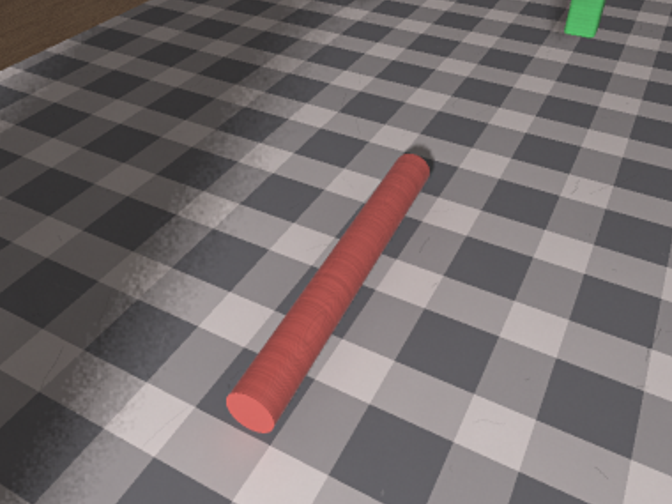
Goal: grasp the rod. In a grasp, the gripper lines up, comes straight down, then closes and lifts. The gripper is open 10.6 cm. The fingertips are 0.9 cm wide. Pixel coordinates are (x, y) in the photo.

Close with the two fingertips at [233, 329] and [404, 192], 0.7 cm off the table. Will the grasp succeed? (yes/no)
no
